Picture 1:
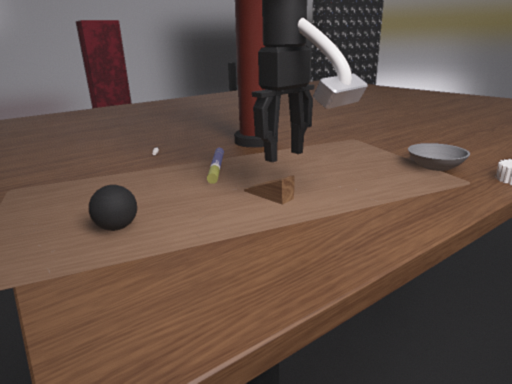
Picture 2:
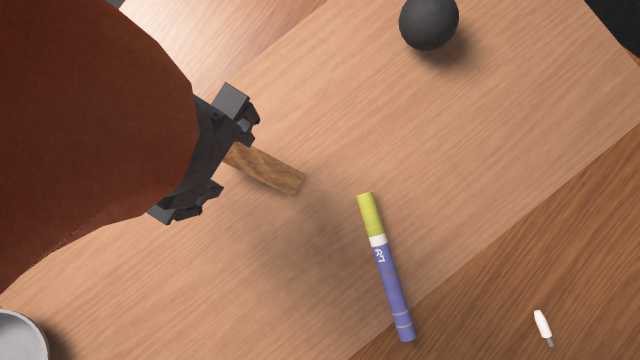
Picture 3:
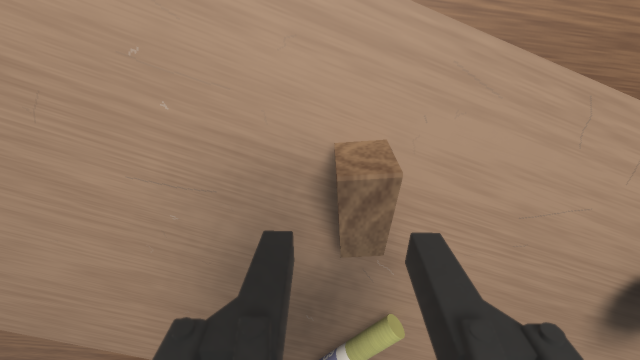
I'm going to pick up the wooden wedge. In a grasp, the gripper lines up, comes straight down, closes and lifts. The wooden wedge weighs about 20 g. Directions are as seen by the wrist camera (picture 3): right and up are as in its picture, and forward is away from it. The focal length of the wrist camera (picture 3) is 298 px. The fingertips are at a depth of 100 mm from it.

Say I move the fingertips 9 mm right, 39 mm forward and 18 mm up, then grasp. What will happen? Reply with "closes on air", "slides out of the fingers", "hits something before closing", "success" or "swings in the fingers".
success

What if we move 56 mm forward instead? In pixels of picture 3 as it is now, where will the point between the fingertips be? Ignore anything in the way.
[339, 223]

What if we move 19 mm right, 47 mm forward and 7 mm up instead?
[378, 211]
